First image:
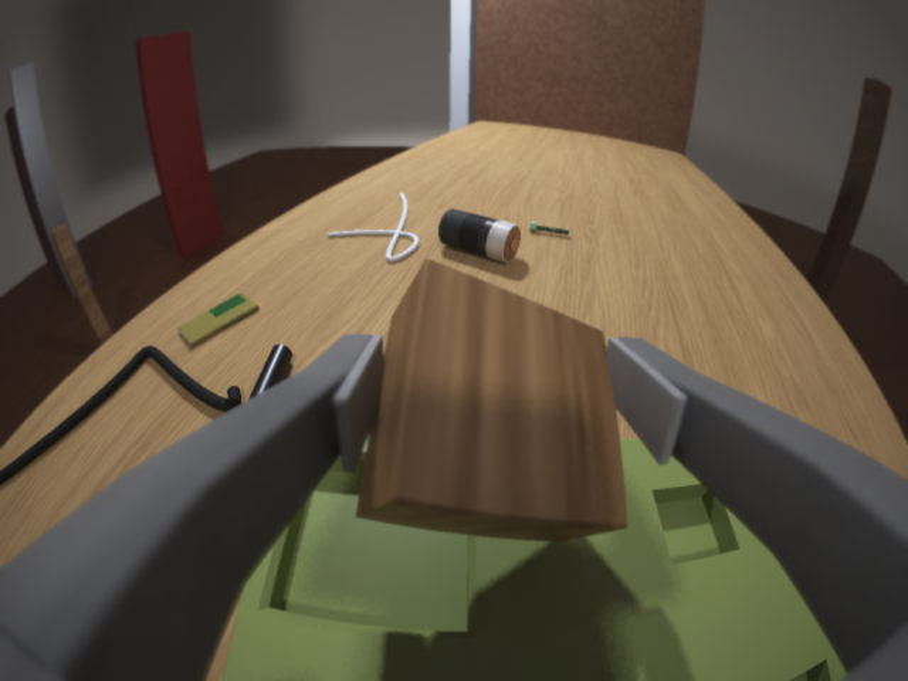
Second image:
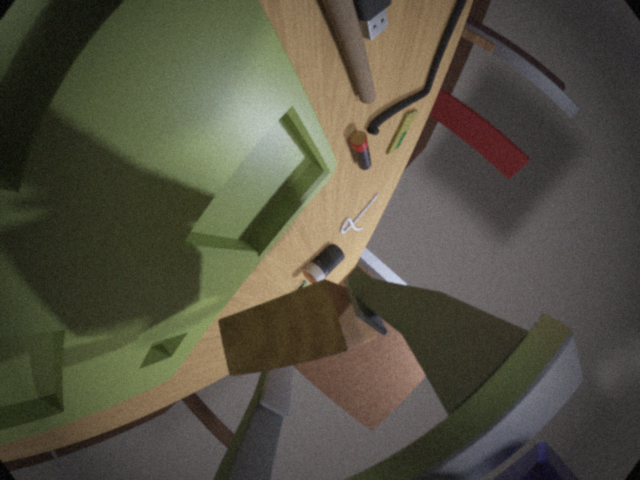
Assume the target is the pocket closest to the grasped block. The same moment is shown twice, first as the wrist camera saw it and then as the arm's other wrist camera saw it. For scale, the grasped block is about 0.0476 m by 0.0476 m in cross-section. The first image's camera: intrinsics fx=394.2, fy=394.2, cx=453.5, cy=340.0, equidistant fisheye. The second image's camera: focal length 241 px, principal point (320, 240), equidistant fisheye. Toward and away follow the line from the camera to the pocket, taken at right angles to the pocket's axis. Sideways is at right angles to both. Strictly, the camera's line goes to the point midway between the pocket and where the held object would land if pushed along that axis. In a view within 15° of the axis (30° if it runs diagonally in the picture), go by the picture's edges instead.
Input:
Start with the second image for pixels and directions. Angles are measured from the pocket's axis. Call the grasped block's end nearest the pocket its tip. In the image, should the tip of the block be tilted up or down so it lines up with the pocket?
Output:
down
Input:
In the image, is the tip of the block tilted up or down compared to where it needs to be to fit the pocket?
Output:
up
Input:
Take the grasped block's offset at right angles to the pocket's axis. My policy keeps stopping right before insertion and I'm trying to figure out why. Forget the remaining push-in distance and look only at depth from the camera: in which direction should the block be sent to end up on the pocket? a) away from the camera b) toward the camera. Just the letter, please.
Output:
b
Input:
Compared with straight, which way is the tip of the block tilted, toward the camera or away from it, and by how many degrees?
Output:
Away from the camera, 10°
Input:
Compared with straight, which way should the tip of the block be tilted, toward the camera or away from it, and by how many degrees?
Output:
Toward the camera, 10°
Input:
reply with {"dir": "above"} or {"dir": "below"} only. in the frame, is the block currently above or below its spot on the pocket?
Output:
{"dir": "below"}
